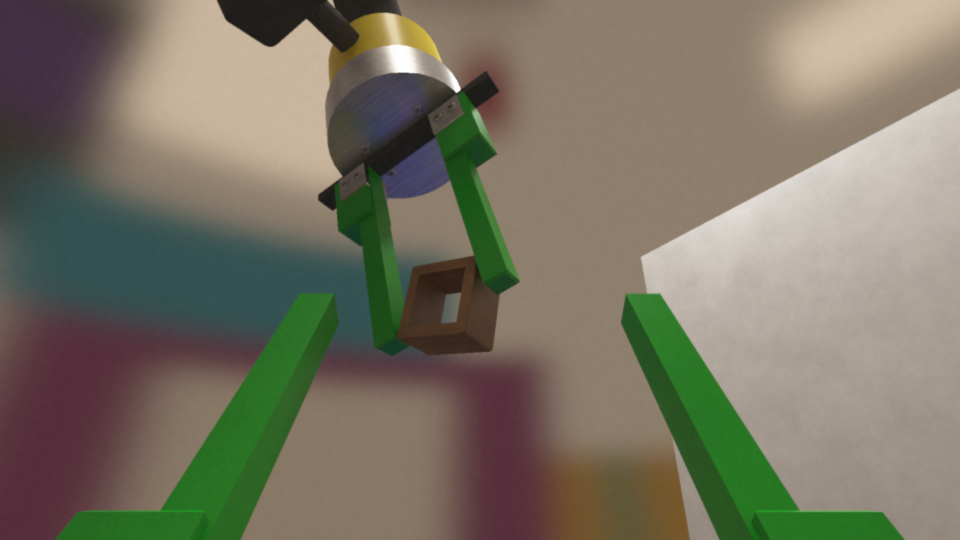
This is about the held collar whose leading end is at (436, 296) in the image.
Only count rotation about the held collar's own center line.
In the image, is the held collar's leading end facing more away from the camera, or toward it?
toward
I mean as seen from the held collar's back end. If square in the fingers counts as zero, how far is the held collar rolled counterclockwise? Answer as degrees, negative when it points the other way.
25.0
